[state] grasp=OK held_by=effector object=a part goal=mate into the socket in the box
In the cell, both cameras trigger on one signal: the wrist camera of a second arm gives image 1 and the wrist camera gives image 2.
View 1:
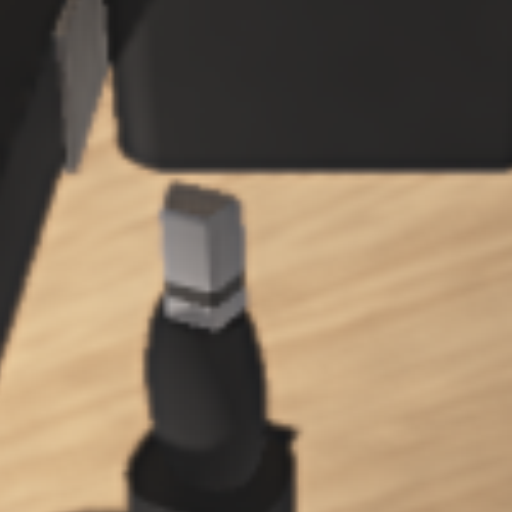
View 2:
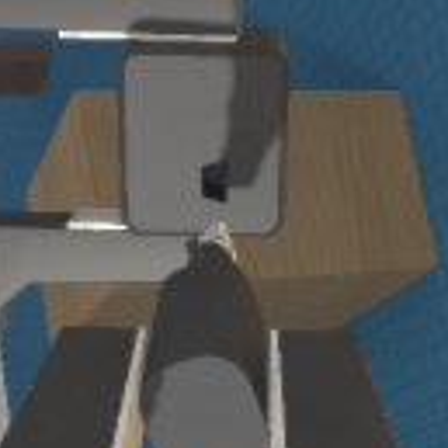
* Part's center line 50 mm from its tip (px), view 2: x=208, y=372
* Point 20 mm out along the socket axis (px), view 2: x=211, y=214
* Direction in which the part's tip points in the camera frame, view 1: [0.02, -0.87, -0.49]
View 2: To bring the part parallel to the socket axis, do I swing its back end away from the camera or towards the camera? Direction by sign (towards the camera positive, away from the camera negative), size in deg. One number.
0
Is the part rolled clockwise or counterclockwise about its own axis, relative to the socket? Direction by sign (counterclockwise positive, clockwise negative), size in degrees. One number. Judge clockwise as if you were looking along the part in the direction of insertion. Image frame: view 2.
+20
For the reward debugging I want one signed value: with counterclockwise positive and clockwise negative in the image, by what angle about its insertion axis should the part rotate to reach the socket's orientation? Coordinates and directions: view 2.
-20°
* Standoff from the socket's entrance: 14 mm
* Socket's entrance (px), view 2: x=214, y=181
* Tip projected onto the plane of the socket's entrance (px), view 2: x=219, y=218
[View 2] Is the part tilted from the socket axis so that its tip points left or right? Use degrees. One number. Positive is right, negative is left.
0
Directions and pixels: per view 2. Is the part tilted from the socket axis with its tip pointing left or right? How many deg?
0 degrees
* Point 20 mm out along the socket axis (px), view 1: x=271, y=256
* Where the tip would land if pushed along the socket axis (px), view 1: x=186, y=58
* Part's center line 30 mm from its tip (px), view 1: x=209, y=452
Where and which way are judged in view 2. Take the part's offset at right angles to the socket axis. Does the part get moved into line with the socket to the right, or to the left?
left
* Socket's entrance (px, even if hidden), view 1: x=264, y=64
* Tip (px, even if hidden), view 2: x=217, y=244
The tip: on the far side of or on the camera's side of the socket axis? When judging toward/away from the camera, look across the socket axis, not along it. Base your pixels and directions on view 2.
Far side
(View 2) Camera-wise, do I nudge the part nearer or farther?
nearer
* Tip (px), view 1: x=195, y=199
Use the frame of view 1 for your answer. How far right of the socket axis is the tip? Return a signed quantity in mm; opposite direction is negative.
-6
